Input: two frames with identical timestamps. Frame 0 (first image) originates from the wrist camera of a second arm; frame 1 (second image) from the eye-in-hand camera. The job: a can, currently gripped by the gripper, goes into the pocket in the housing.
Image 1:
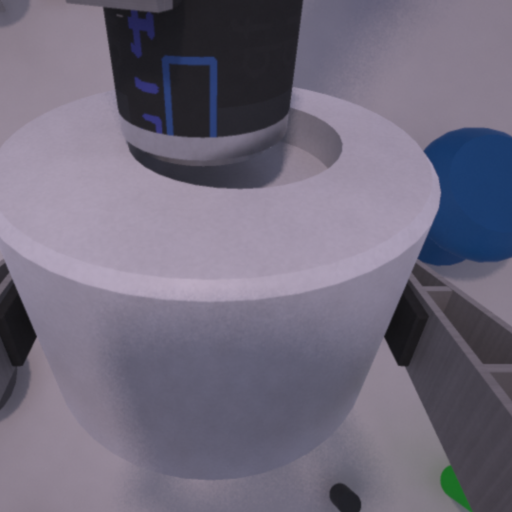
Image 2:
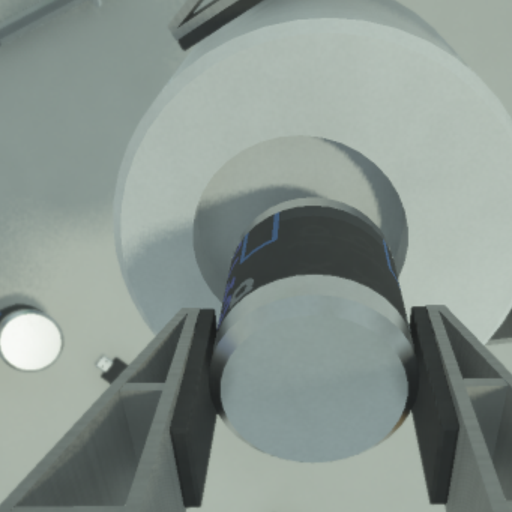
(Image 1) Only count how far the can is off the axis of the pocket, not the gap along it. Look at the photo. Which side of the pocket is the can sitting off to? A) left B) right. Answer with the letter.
A
